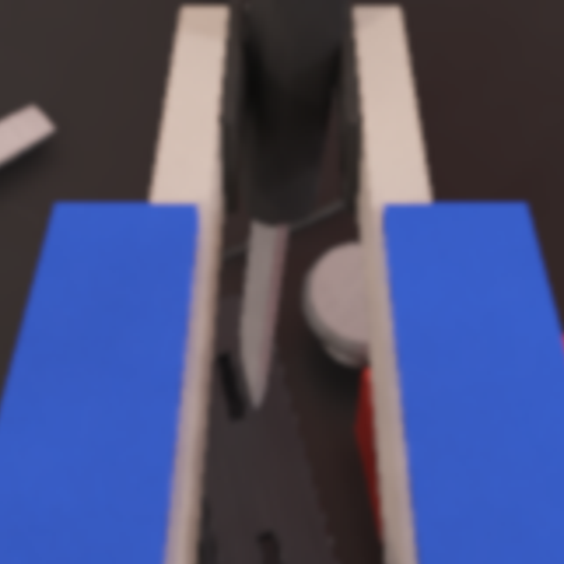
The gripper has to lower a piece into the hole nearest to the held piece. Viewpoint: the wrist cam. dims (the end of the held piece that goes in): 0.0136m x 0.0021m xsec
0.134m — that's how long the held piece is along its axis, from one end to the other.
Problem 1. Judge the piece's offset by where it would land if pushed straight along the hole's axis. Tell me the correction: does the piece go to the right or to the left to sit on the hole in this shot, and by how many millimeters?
To the left, 4.3 millimeters
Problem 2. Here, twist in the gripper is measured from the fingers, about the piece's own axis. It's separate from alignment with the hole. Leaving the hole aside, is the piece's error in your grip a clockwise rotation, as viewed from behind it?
No
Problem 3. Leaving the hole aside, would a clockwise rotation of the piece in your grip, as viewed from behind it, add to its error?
No
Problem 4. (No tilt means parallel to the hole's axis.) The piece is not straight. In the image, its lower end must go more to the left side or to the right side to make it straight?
right
